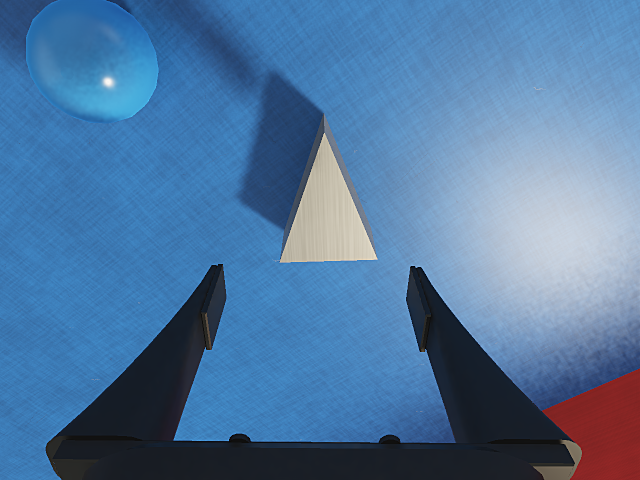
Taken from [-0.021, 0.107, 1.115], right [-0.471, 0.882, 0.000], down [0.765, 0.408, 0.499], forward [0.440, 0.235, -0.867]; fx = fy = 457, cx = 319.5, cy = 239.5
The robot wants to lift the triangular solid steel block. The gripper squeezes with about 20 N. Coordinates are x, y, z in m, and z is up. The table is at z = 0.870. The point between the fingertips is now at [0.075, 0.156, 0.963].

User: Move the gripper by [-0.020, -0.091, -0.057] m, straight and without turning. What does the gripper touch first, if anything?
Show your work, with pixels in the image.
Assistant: Path of the gripper's tip: [316, 282] to [157, 97]
Height above the table: 0.093 m to 0.036 m
After 0.088 m, a finger hits the ball at [93, 110].
Answer: The ball
